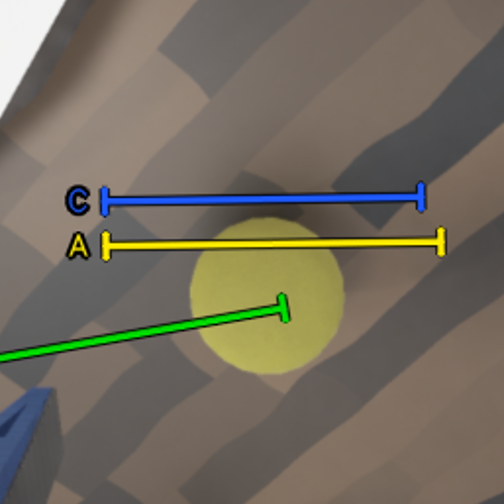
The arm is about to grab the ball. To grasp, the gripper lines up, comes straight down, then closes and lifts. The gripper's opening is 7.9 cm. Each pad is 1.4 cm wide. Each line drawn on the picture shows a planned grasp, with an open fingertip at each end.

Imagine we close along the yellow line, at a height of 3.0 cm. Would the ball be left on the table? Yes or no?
Yes
